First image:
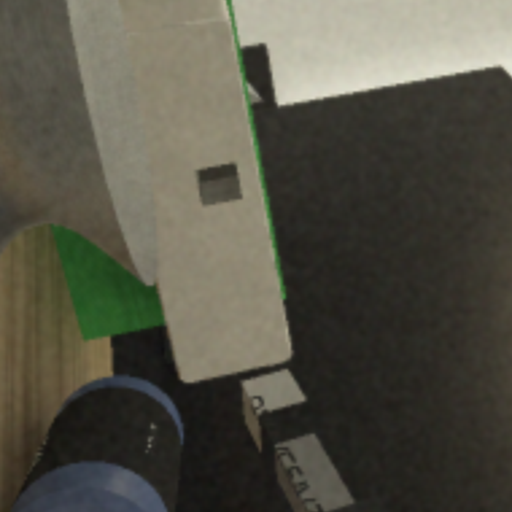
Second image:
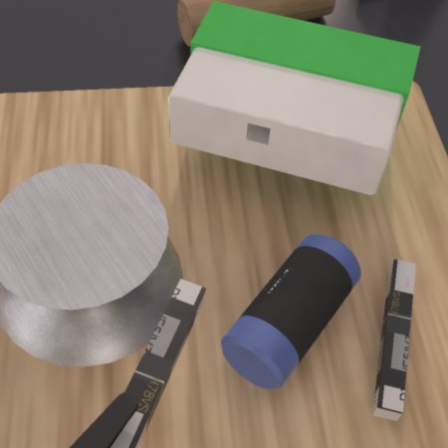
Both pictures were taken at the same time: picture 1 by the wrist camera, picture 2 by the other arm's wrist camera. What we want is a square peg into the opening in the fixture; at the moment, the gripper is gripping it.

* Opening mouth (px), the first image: (218, 184)
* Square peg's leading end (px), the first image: (271, 398)
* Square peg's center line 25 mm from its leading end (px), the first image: (324, 493)
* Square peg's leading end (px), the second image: (191, 292)
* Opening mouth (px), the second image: (258, 134)
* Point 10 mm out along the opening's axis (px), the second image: (251, 150)
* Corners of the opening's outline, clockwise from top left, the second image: (247, 122), (270, 128), (268, 145), (246, 139)
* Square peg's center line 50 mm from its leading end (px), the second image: (137, 406)
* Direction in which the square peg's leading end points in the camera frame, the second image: [0.31, -0.63, 0.71]
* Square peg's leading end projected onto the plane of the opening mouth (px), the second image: (259, 127)
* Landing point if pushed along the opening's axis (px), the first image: (235, 181)
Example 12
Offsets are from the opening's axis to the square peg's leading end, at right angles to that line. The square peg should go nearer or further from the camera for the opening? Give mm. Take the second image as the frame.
Further, 4.1 mm.
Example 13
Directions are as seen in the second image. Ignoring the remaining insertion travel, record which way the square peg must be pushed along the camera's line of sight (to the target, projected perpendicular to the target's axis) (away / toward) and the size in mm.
Away, 4.1 mm
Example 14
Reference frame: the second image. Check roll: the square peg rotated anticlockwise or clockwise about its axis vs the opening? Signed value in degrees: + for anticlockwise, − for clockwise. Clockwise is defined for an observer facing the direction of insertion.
-5
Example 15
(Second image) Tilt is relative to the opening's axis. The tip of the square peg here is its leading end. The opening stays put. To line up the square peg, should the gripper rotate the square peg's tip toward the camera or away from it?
Rotate the tip 12° toward the camera.
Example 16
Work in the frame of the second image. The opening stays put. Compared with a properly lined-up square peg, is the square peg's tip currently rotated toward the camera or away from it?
The tip is rotated 12° away from the camera.
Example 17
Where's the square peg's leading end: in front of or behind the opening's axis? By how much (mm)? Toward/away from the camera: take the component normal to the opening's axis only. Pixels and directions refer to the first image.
In front, 0.1 mm
